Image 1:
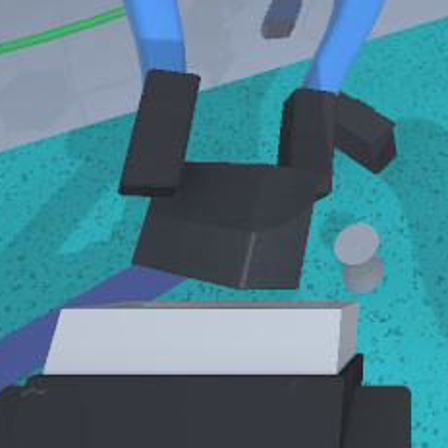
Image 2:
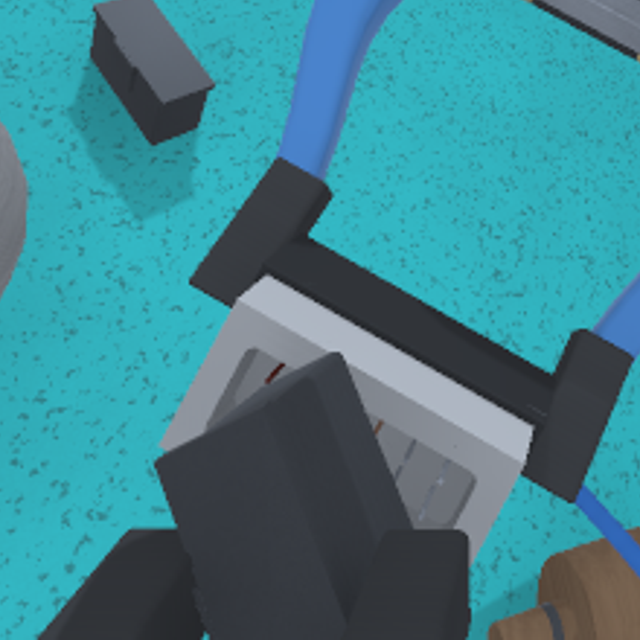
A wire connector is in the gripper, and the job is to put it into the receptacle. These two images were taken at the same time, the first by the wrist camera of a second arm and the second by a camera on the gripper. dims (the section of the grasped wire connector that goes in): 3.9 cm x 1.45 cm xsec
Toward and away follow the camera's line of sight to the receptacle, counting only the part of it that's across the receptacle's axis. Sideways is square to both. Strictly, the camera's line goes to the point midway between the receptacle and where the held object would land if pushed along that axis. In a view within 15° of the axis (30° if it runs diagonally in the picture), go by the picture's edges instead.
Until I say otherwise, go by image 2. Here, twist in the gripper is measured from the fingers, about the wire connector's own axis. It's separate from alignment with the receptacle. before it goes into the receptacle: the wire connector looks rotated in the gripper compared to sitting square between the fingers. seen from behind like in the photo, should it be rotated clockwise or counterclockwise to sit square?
clockwise

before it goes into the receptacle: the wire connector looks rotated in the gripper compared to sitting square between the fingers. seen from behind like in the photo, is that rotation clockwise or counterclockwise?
counterclockwise

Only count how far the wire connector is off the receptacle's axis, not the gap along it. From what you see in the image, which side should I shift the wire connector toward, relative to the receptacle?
The left

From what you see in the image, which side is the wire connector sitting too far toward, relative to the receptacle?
The right

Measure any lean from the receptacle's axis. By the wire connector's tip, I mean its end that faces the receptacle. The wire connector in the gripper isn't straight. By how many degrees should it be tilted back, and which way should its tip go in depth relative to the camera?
3°, tip toward the camera

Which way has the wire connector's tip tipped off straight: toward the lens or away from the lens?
Away from the lens, by 3°.

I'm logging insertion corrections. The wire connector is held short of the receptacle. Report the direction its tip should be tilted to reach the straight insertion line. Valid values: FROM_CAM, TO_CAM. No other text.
TO_CAM

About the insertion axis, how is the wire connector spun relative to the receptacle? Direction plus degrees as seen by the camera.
CW 35°

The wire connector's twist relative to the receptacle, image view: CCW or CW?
CW

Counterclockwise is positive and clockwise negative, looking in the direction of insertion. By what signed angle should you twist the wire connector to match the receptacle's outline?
+35°

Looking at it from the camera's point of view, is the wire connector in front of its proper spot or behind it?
behind

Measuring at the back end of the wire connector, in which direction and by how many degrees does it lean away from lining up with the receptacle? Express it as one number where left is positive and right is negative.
+6°
